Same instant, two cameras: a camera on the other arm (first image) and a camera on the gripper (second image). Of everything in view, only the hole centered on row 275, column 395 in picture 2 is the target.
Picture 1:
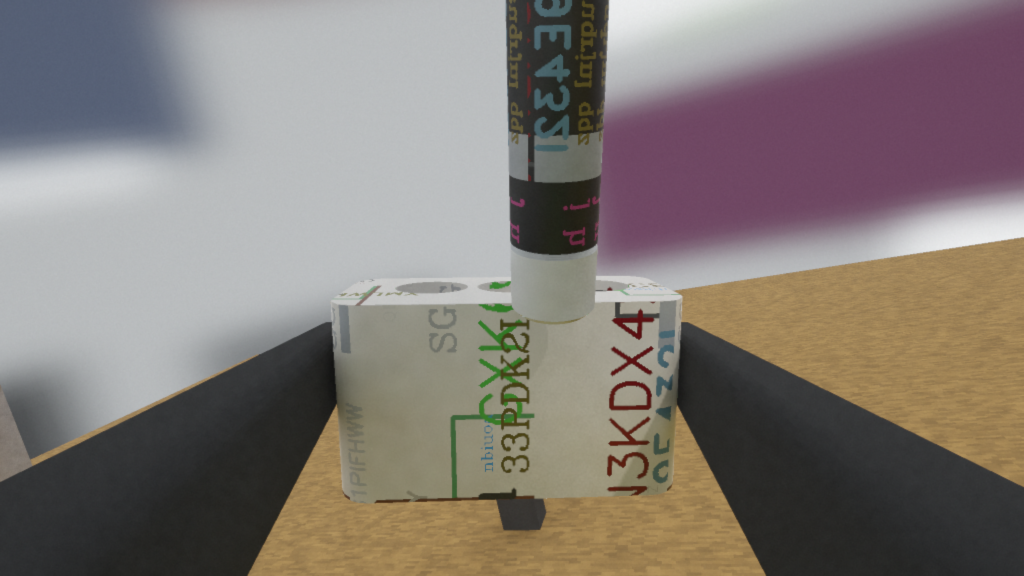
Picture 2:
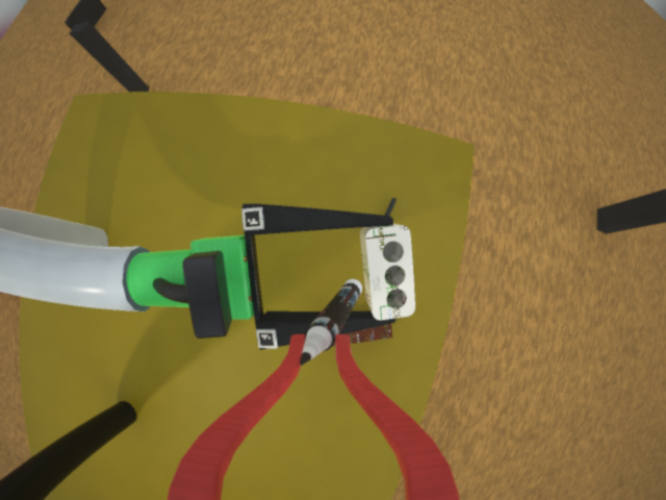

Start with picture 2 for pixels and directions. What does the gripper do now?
Swing the grasped marker's rear end 14° to the right, pivoting on its leading end. Shift the grasped marker 3.26 cm to the right and 0.88 cm toward the top of the picture. Then slide it straight in.
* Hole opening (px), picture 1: [513, 286]
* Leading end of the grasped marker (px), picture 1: [552, 308]
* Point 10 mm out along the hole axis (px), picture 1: [512, 243]
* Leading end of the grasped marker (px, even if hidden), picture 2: [353, 288]
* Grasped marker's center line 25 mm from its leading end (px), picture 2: [347, 296]
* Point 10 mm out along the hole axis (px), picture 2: [398, 278]
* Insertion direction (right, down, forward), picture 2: [-0.01, -0.13, 0.99]
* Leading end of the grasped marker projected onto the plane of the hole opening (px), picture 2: [353, 287]
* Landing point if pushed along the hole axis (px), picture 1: [552, 317]
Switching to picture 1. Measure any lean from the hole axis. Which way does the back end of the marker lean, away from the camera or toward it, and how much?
Toward the camera, 14 degrees.
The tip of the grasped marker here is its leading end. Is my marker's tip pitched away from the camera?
Yes.
